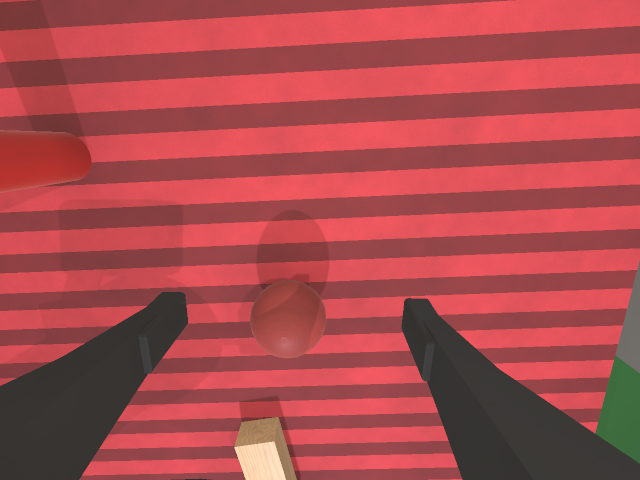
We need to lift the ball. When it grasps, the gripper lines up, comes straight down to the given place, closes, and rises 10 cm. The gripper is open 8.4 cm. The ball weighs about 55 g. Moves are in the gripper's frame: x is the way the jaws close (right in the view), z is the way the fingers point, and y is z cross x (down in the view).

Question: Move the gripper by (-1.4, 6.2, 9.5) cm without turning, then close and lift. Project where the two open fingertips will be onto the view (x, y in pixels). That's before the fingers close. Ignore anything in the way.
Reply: (229, 319) and (344, 322)

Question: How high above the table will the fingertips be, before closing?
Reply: 3.3 cm

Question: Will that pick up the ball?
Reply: Yes
